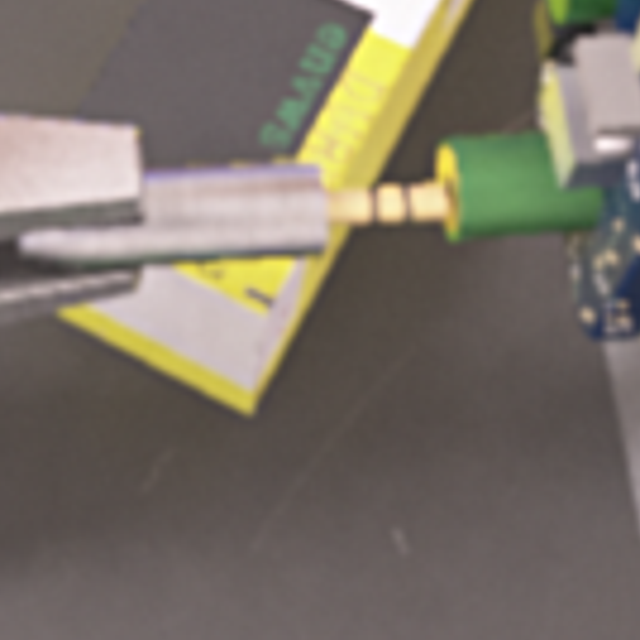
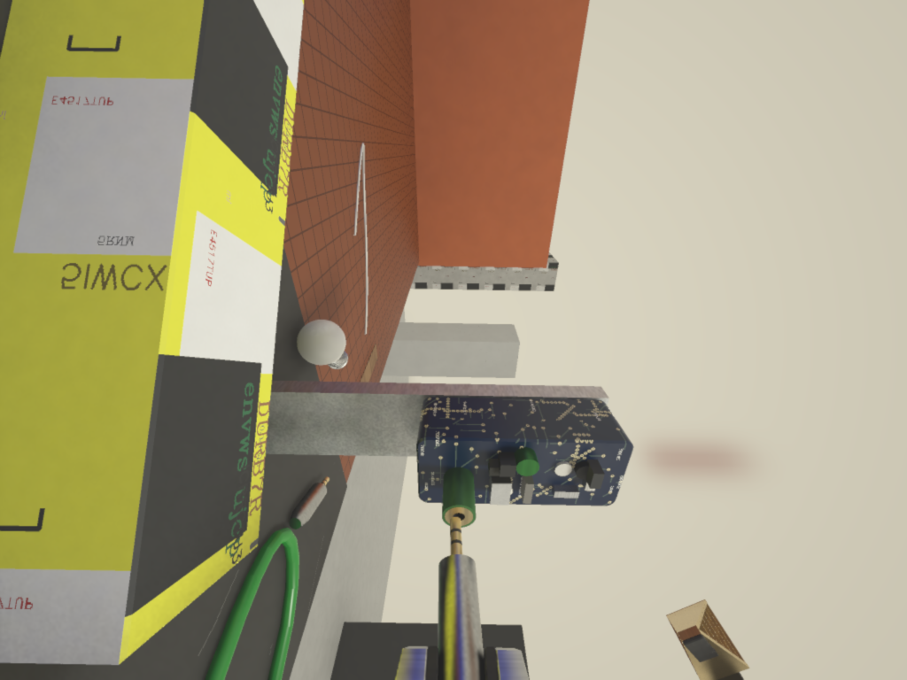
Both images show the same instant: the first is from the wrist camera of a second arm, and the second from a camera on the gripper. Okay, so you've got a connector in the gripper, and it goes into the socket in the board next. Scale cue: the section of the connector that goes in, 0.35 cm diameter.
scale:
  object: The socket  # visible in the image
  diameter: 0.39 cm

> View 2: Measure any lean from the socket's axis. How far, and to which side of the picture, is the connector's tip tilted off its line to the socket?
2° to the left
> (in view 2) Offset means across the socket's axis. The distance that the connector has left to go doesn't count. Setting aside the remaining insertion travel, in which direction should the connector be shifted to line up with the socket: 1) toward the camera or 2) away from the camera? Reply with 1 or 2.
1
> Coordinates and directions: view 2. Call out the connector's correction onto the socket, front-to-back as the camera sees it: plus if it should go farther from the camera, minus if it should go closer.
-0.8 mm
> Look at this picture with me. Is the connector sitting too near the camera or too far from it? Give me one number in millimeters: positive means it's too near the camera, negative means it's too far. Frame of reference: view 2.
-0.8 mm
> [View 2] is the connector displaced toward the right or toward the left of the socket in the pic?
toward the left
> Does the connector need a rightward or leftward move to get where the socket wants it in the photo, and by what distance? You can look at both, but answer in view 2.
Rightward, 1.2 mm
